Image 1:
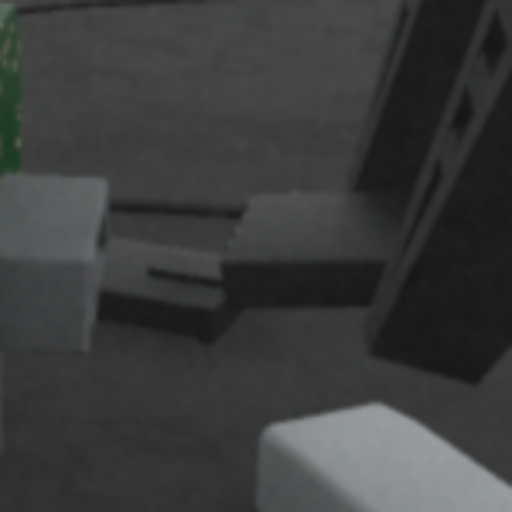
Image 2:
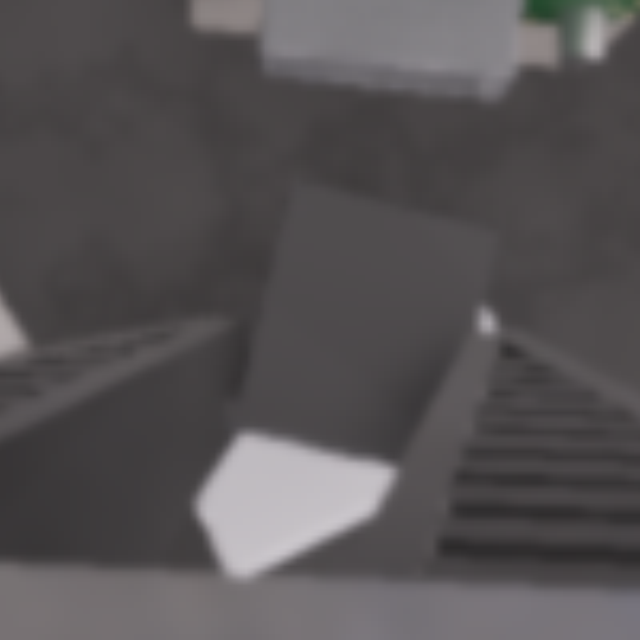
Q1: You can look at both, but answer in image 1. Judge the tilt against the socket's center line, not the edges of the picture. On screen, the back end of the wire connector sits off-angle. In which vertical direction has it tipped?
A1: Up
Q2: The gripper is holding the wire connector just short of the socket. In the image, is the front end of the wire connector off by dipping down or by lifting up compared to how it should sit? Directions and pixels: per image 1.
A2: down
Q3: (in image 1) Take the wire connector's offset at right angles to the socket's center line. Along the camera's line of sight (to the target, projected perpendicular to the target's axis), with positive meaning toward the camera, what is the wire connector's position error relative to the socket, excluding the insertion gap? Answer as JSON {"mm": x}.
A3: {"mm": -1.2}
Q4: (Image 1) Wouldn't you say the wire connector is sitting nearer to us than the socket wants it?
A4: No
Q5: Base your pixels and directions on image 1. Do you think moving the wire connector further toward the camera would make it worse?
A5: No
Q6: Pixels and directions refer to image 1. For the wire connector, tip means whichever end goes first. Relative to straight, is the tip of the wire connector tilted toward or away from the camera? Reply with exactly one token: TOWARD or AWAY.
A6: AWAY
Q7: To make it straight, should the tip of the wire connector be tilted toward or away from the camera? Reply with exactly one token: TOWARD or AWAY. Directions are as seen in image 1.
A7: TOWARD
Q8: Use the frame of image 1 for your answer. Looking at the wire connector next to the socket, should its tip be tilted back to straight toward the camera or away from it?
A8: Its tip should be tilted back toward the camera.
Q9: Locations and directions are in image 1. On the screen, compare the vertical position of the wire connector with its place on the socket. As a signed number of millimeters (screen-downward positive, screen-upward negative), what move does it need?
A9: +1.9 mm
